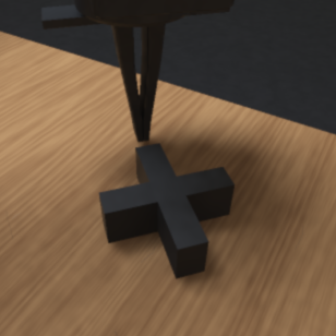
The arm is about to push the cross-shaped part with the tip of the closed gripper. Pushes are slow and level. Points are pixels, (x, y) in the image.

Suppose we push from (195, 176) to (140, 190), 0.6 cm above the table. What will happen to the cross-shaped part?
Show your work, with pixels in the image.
In the image, it goes mostly left.
The center of mass is at (167, 204). Projected to the push's height, it's at (166, 212).
The push's line passes above the center of mass.
Pushing left, above the center of mass, turns it counterclockwise.
Answer: It slides, and turns counterclockwise by about 30° (seen from above).
